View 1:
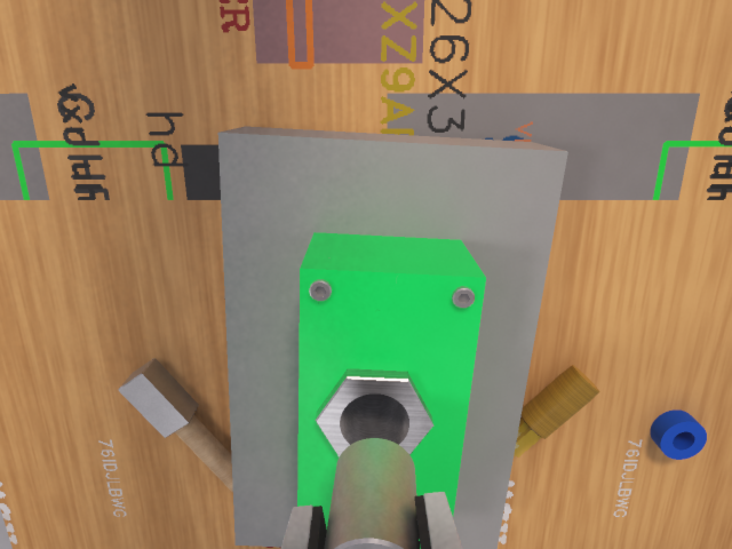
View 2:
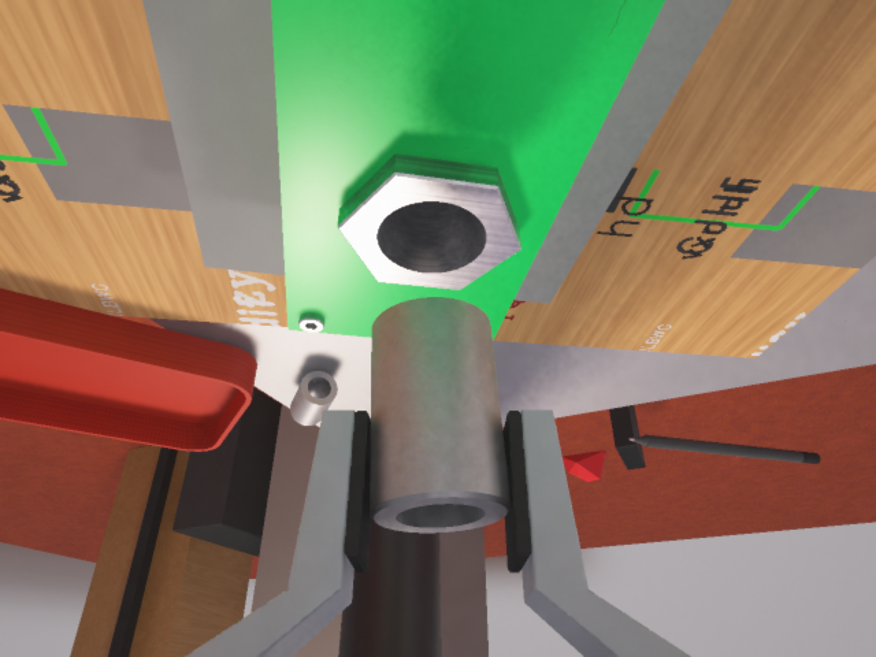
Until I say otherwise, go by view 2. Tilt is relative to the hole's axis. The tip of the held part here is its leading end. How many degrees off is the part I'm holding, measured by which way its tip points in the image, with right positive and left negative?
-2.8°

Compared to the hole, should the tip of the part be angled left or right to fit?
Right.
